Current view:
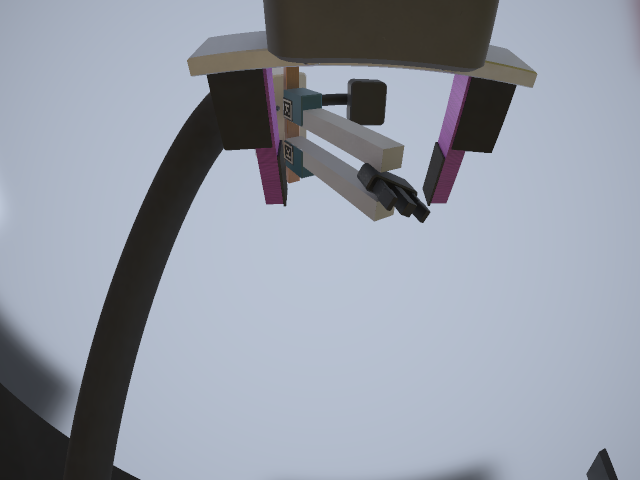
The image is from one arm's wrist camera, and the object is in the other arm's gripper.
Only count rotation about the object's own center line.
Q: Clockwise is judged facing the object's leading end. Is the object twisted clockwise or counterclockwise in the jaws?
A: Clockwise

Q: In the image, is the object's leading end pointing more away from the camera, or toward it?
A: Toward

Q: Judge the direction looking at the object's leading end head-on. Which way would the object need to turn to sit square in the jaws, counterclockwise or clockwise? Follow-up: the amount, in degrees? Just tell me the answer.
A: Counterclockwise, 25°
